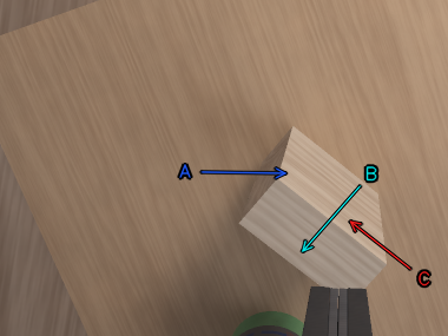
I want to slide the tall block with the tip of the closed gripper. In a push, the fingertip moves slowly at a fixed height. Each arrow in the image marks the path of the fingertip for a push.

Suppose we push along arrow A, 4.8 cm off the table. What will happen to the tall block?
It slides, and turns clockwise by about 15° (seen from above).
